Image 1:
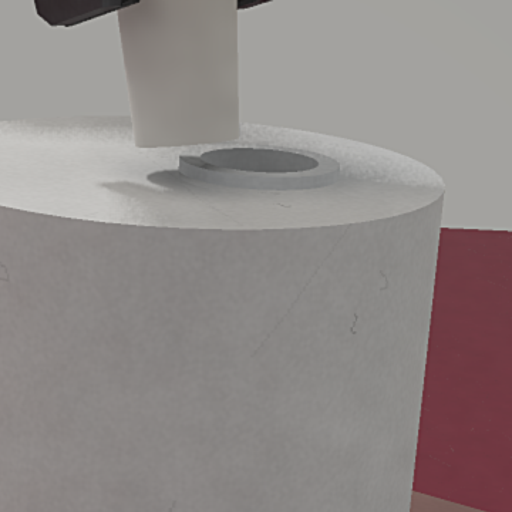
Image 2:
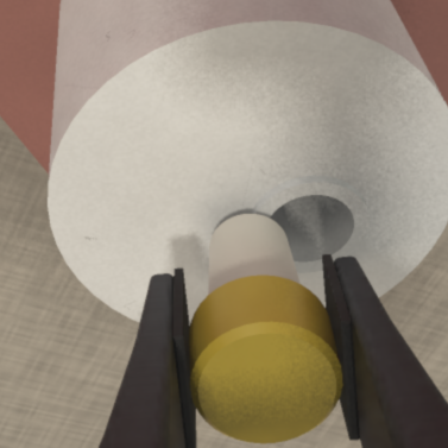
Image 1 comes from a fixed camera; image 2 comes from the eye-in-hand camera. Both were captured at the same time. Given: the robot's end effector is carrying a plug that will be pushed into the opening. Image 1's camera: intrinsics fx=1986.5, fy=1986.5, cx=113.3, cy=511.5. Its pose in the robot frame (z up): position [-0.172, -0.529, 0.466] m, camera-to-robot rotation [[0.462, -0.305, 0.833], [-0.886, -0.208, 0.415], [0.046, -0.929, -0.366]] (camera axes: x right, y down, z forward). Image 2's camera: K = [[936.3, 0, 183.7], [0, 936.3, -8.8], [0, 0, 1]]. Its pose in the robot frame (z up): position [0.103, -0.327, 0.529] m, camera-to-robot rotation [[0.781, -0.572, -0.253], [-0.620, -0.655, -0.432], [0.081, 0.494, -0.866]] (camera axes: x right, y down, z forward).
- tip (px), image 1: [187, 142]
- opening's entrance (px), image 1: [259, 160]
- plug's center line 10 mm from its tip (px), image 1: [180, 58]
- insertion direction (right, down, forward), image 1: [-0.05, 0.93, 0.37]
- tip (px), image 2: [248, 247]
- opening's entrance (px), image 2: [309, 229]
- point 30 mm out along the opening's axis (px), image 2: [352, 384]
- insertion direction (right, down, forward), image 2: [-0.08, -0.49, 0.87]
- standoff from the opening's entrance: 3 mm
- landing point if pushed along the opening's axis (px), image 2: [246, 235]
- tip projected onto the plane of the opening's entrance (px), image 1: [185, 164]
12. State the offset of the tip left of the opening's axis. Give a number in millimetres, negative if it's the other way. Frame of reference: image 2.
+10
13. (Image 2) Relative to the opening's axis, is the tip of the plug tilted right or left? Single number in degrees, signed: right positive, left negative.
+2
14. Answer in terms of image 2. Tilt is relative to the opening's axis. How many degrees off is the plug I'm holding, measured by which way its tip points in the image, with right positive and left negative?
2°
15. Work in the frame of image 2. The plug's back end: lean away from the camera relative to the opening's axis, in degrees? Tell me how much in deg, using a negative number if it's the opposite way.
-10
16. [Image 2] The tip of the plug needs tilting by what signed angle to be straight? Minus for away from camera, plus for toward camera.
+10°
